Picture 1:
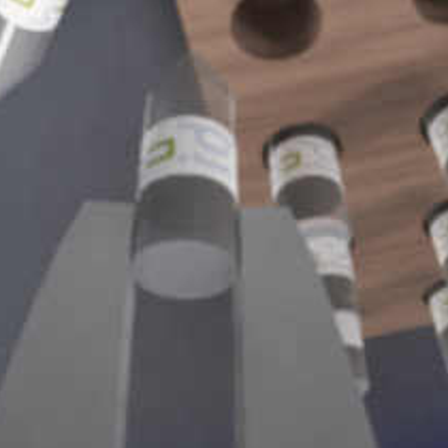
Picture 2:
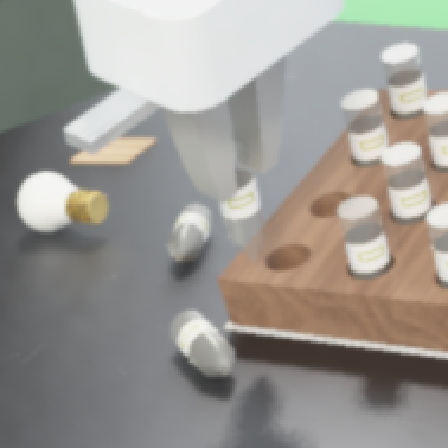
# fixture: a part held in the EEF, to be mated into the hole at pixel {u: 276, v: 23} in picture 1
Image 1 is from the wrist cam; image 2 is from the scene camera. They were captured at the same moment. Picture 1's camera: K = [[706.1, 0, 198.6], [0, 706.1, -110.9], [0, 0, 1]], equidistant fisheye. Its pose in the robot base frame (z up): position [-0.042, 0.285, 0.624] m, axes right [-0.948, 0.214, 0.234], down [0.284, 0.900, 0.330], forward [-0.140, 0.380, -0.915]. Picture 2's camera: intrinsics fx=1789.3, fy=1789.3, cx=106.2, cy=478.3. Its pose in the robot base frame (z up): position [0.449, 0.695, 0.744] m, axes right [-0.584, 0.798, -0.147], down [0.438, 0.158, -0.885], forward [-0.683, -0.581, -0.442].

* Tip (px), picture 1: (191, 57)
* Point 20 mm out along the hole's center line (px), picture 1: (287, 92)
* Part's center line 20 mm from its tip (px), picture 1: (189, 140)
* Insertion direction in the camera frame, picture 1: [0.01, -0.39, 0.92]
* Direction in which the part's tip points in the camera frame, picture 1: [0.01, -0.42, 0.91]
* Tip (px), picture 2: (254, 258)
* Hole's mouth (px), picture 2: (287, 257)
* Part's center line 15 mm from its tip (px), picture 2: (245, 223)
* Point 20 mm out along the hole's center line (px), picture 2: (275, 210)
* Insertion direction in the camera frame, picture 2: [0.29, 0.75, 0.60]
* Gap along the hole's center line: 9.7 mm
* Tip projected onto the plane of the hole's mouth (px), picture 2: (260, 281)
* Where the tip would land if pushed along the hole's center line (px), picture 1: (192, 26)
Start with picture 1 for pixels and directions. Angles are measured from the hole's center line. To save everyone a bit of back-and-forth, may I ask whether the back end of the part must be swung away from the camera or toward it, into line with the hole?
Toward
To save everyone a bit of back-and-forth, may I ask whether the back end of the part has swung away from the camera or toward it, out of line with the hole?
Away
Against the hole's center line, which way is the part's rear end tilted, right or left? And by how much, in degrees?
0 degrees
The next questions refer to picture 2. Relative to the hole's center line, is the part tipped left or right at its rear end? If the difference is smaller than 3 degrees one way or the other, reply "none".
none
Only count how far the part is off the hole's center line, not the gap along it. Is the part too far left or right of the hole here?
left
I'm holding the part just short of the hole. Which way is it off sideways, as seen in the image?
Left.
